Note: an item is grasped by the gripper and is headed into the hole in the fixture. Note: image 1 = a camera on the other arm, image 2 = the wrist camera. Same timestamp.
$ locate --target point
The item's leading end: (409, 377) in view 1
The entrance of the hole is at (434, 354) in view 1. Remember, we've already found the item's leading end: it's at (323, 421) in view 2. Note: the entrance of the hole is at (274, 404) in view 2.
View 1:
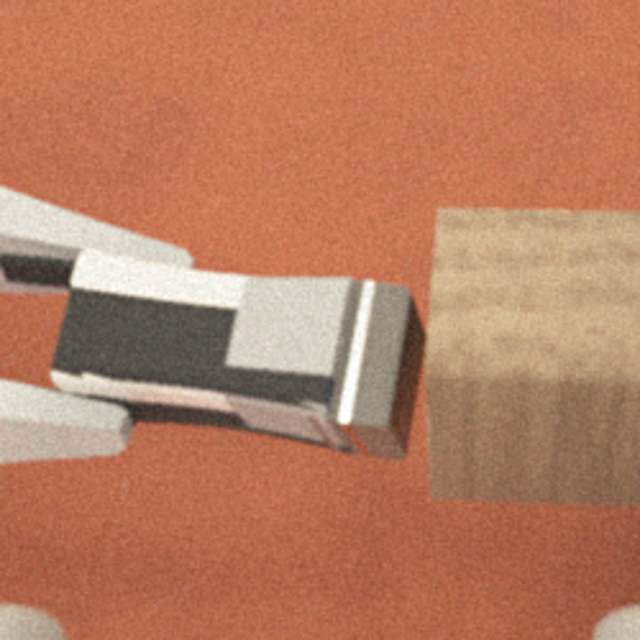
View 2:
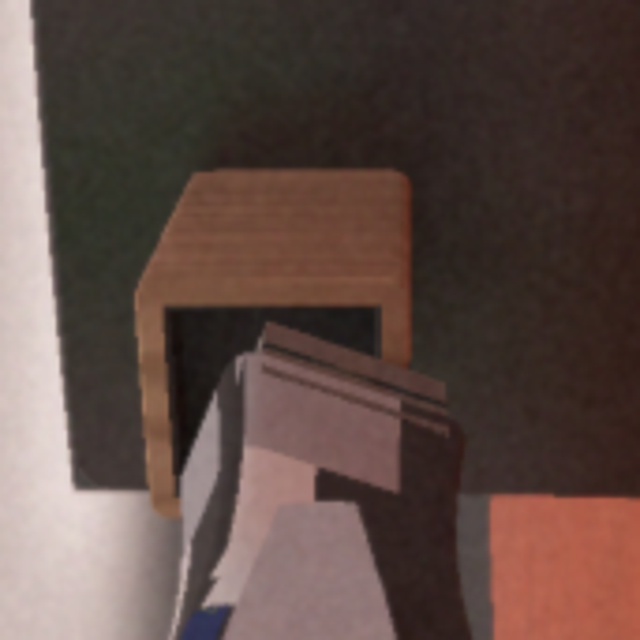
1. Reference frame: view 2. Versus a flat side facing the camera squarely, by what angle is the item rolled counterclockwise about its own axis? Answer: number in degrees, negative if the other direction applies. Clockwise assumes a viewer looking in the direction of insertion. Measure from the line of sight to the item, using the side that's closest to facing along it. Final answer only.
-19
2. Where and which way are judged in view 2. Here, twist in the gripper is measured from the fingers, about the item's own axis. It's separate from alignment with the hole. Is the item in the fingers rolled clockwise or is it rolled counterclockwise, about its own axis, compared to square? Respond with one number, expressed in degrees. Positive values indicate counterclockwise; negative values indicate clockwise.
-22
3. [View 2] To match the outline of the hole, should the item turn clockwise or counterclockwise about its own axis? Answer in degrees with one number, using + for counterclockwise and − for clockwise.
22
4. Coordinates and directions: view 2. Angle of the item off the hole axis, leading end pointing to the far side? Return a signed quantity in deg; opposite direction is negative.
-7
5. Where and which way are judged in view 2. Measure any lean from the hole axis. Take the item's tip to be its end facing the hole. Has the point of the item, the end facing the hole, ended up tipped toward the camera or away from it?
Toward the camera
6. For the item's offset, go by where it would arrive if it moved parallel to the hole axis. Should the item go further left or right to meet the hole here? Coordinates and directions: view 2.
left
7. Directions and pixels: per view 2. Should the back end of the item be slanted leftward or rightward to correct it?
It should be slanted leftward.
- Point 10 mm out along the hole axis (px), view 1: (360, 352)
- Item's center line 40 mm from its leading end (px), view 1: (140, 344)
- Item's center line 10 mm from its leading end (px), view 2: (320, 474)
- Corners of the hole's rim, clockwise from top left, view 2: (169, 311), (374, 311), (373, 493), (180, 491)
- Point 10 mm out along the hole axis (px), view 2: (266, 444)
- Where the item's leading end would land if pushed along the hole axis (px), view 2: (325, 407)
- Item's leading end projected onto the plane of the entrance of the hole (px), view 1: (435, 378)
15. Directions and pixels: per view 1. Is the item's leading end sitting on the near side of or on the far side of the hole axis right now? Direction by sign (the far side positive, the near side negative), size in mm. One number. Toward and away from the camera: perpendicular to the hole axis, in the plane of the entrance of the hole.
5
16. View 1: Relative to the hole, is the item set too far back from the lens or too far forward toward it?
Too far back from the lens, 5 mm.
